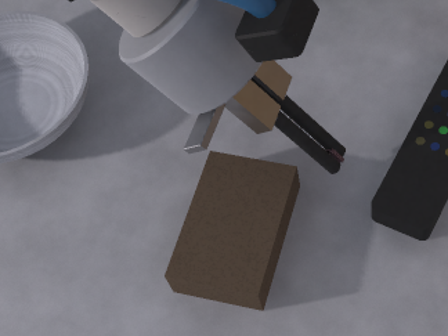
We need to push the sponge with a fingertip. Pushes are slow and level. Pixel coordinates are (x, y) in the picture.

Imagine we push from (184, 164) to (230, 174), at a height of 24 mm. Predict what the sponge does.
It slides, and turns clockwise by about 15° (seen from above).
